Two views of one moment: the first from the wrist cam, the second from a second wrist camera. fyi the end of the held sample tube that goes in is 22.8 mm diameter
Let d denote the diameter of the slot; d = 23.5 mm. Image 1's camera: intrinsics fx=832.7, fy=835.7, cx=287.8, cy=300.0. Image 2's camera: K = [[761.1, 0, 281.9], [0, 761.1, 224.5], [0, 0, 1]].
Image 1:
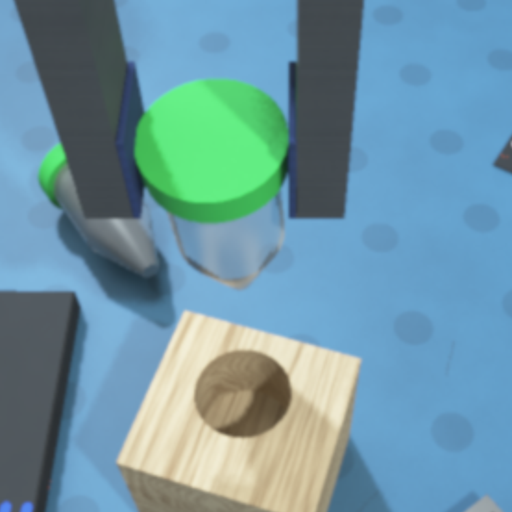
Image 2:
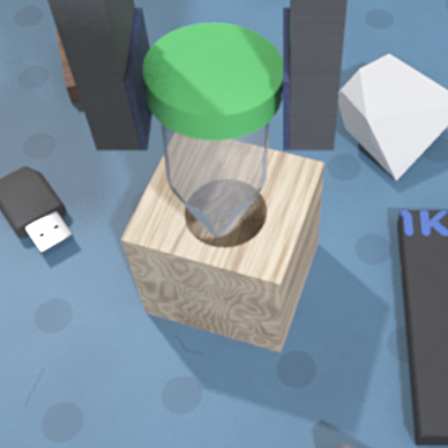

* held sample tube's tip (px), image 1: [240, 279]
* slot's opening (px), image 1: [243, 392]
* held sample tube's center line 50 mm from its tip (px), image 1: [211, 141]
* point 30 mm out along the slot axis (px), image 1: [236, 327]
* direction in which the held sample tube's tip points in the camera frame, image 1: [0.05, 0.46, 0.88]
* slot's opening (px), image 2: [225, 212]
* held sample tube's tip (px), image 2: [218, 227]
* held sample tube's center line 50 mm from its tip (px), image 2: [214, 70]
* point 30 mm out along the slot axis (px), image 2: [218, 145]
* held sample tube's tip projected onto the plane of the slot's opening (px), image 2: [223, 269]
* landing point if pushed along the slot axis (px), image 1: [244, 326]
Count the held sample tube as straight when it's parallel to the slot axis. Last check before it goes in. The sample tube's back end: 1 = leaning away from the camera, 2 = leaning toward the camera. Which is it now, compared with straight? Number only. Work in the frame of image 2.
1
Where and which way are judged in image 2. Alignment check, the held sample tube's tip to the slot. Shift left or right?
right
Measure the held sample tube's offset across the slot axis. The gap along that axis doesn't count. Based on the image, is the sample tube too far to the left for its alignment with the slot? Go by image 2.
Yes
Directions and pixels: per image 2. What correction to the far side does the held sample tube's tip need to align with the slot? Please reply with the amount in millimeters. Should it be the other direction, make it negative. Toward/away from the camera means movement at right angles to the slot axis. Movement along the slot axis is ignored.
18.2
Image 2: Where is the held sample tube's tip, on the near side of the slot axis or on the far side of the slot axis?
near side
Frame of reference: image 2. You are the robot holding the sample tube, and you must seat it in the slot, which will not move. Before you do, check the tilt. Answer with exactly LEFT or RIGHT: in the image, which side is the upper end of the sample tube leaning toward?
RIGHT
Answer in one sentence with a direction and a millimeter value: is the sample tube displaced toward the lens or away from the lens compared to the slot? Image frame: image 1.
It is displaced 18.3 mm away from the lens.
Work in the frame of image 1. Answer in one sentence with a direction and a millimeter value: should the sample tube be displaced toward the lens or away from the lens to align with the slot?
It should be displaced 18.3 mm toward the lens.
